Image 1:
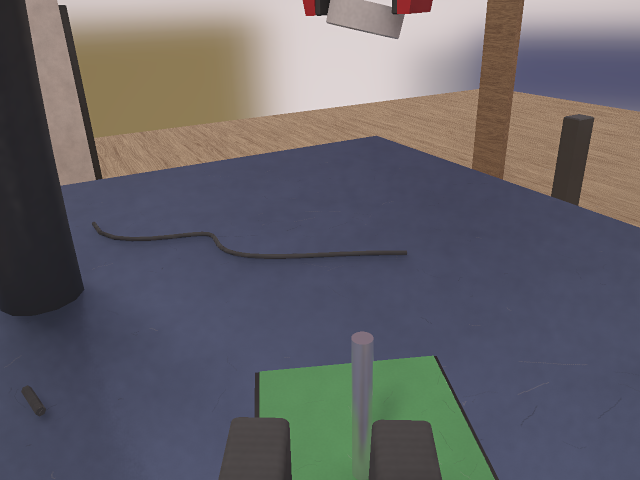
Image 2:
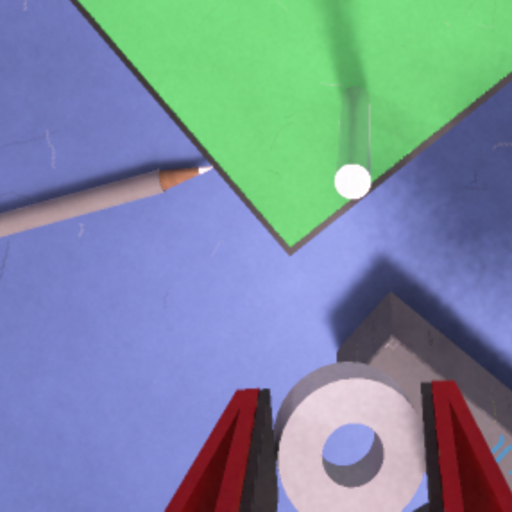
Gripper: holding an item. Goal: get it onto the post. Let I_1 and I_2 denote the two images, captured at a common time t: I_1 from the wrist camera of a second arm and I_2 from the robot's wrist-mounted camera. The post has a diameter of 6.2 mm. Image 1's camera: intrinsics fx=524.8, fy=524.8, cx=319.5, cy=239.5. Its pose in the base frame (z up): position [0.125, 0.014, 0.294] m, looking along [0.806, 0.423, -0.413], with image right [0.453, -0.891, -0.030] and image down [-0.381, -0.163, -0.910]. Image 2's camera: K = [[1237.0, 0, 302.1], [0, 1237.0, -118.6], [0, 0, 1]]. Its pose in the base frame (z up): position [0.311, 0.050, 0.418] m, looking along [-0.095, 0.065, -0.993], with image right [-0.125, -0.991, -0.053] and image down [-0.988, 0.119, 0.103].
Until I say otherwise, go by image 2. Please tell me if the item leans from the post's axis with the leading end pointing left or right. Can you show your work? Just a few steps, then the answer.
Leading end at (344, 434)
10 mm back along its center line: (360, 472)
If it were straight, that would be at (342, 487)
The difference has a component of 17.0 px right
At about 9.73 px/mm, that's 17.0 / 9.73 = 1.7 mm
Its back end leans asin(1.7 / 10) = 10° that way, so its leading end points left
=> Left
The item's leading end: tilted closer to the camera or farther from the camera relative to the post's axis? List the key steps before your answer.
Leading end at (344, 434)
10 mm back along its center line: (360, 472)
If it were straight, that would be at (342, 487)
The difference has a component of 14.4 px closer to the camera
At about 9.18 px/mm, that's 14.4 / 9.18 = 1.6 mm
Its back end leans asin(1.6 / 10) = 9° that way, so its leading end points farther from the camera
=> Farther
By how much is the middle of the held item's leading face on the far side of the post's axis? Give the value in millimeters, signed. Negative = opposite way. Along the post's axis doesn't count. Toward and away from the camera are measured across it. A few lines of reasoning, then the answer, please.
Image 2: leading end at (344, 434), post at (352, 181)
Image 1: leading end at (362, 31), post at (362, 337)
Let g be the gap along the axis, d the offset away from image 2's camera, and s the offset to the right in image 2
s ≈ 0.1 mm
In image 2 it looks 27.3 mm out along the axis: 0.33 g + 0.94 d = 27.3
In image 1 it looks 64.7 mm out along the axis: 0.82 g - 0.49 d - 0.3 s = 64.7
Solving: g = 79.6 mm, d = 1.1 mm
=> 1.1
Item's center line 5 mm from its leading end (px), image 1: (367, 6)
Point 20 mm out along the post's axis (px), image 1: (362, 274)
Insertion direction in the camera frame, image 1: [0.03, 0.91, 0.41]
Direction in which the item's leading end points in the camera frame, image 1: [-0.20, 0.90, 0.38]
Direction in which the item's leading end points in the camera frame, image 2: [-0.13, 0.05, 0.99]
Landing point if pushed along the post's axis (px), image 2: (353, 185)
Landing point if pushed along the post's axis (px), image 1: (361, 339)
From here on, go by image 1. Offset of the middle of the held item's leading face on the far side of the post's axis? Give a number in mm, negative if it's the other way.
-0.7
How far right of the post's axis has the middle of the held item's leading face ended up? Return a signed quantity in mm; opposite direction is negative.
-0.3
